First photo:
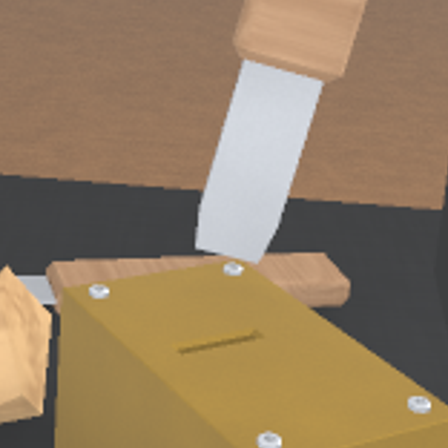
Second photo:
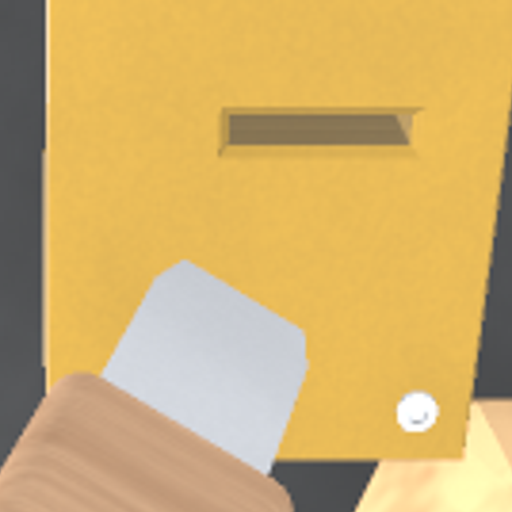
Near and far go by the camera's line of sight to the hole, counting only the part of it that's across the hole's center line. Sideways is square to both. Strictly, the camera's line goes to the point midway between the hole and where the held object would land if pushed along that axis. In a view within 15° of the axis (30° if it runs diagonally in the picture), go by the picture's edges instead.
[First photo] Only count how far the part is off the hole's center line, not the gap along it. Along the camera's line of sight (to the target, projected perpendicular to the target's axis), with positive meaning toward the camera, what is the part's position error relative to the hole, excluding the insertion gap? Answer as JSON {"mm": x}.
{"mm": -13}
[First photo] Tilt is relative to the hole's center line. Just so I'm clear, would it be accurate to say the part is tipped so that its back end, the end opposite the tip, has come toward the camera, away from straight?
No
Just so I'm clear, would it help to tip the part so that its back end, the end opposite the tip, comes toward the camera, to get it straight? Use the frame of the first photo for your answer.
Yes
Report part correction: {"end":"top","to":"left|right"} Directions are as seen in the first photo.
{"end":"top","to":"left"}
